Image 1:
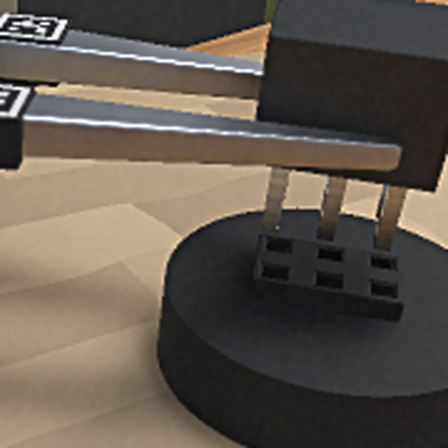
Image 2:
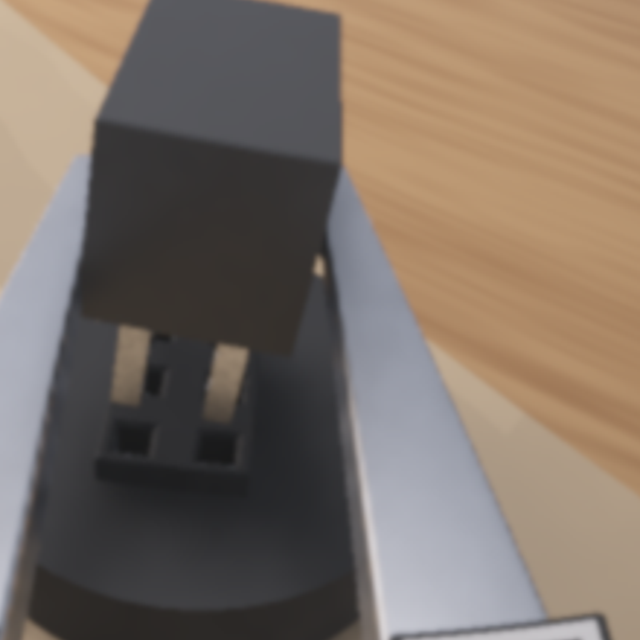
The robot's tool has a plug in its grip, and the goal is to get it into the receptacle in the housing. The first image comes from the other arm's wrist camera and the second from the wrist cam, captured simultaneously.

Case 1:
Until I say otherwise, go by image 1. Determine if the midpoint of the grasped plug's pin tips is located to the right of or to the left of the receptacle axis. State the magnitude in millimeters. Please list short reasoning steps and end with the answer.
Bottom at (327, 220), receptacle at (329, 266)
Gap along the axis ≈ 11.2 mm
Pushed straight in, it lands at (317, 264)
Its miss has a component of 11.3 px left
Scale that way ≈ 4.5 px/mm
Offset = 11.3 / 4.5 = 2.5 mm
Answer: 2.5 mm left

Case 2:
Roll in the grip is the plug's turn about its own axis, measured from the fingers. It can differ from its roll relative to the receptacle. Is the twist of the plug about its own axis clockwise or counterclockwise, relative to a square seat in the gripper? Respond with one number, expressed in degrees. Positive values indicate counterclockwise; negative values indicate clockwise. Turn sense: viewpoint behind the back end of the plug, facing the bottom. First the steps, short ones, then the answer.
Across its bottom, its midline runs from (265, 210) to (391, 231)
Square in the fingers, that would run from (264, 214) to (391, 227)
So it's rolled about 6° clockwise
Answer: -6

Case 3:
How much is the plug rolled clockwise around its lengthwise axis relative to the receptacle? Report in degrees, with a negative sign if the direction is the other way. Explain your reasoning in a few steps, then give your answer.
Across its bottom, its midline runs from (265, 210) to (391, 231)
Matched to the receptacle, that would run from (265, 211) to (391, 230)
So it's rolled about 2° clockwise
Answer: 2

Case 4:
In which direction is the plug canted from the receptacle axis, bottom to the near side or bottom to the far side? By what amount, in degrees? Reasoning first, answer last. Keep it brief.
If it were straight, the plug would be seen about 62° from end-on
It's seen about 57° from end-on
Its back end leans 62 - 57 = 5° to the near side, so its bottom points to the far side
Answer: 5 deg to the far side

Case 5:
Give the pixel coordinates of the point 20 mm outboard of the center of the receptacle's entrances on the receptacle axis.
(347, 186)

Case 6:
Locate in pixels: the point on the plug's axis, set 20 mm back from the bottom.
(346, 140)

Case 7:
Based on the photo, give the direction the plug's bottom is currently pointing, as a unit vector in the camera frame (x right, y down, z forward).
[-0.03, 0.73, 0.68]

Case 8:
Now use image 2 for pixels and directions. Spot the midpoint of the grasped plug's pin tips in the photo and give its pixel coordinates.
(185, 342)

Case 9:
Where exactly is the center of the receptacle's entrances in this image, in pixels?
(185, 383)

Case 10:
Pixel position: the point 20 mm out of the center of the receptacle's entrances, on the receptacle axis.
(190, 284)

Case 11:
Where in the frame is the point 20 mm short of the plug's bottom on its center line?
(205, 232)

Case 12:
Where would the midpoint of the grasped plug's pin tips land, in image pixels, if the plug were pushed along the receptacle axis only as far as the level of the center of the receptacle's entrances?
(182, 395)

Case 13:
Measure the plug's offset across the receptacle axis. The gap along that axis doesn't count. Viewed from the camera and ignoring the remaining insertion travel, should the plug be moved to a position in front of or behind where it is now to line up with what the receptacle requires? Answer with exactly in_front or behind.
behind

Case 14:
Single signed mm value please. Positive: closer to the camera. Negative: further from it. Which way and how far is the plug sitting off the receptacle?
2.5
